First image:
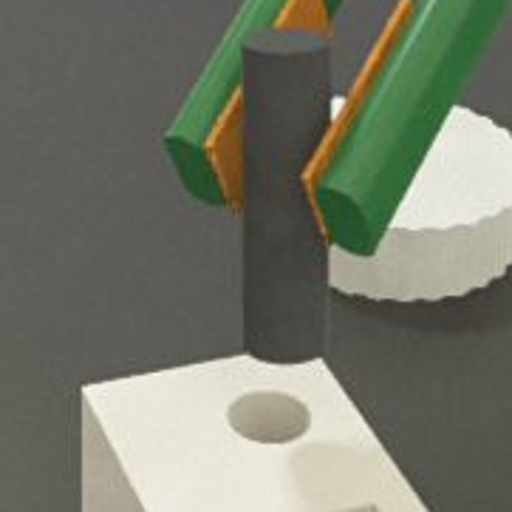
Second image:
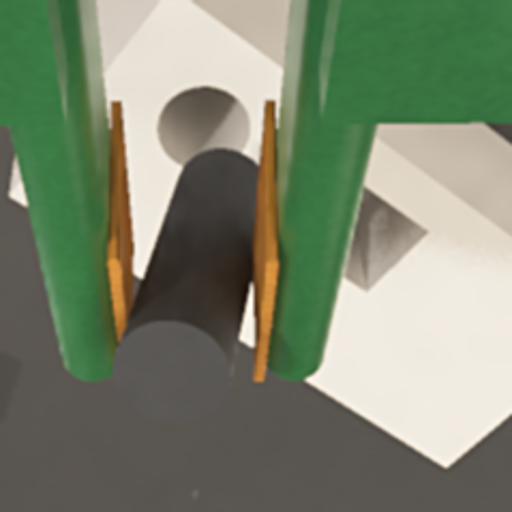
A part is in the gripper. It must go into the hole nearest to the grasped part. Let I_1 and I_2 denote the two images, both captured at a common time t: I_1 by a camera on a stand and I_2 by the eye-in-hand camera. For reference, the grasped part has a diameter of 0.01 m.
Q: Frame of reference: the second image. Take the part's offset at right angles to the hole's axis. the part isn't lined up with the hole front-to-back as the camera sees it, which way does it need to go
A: forward, toward the camera
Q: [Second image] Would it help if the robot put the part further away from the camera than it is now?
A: No
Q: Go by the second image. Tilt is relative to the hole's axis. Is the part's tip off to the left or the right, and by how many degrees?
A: The right, 8°
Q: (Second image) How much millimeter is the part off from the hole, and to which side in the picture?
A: 2 mm to the right
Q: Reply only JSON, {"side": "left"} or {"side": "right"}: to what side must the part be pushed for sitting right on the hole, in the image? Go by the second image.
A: {"side": "left"}
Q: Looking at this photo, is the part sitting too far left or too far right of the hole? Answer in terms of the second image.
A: It's sitting too far right.
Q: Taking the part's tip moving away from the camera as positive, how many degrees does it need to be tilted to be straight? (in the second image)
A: -8°
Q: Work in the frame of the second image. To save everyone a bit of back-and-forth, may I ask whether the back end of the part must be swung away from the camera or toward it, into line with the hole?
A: Away
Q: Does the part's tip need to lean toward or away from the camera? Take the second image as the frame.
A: It needs to lean toward the camera.
